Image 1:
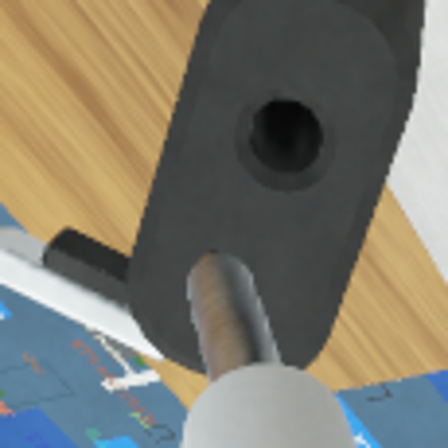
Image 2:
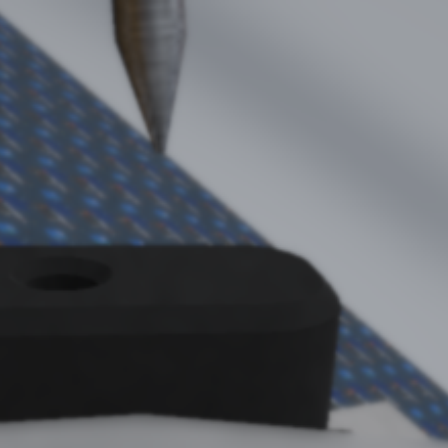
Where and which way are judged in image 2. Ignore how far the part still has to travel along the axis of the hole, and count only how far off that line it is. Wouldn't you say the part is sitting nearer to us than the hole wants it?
Yes
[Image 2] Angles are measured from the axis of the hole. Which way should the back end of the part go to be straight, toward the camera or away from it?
Toward the camera, by 10°.
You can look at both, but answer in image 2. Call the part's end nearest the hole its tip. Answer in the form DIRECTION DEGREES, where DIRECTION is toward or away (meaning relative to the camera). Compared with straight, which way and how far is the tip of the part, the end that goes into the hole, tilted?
toward 10
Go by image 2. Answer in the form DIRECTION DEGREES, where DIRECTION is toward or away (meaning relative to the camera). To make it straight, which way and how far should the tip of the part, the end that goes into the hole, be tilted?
away 10
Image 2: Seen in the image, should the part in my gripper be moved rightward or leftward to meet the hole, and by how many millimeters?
Leftward, 7.1 mm
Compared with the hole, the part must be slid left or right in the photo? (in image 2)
Left
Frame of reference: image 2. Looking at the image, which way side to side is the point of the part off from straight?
Right
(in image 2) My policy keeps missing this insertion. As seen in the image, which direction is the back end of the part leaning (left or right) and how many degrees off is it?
Left, 6 degrees
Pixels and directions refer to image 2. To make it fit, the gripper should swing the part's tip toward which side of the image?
Left
